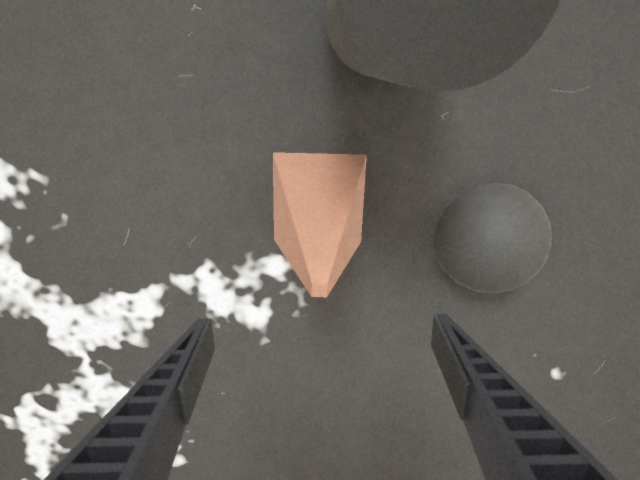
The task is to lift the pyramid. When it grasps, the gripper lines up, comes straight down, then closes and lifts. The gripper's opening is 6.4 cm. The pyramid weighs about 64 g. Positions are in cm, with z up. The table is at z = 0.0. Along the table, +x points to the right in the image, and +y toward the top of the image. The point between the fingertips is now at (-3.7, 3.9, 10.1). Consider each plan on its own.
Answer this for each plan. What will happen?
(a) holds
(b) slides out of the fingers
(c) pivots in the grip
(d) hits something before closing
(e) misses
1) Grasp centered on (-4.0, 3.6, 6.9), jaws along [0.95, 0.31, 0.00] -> b
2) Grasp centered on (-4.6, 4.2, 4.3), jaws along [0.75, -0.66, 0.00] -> b
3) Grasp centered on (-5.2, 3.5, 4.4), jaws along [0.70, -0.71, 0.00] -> b
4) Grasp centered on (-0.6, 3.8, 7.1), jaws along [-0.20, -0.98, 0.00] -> e
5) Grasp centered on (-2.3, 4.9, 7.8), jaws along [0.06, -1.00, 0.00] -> e
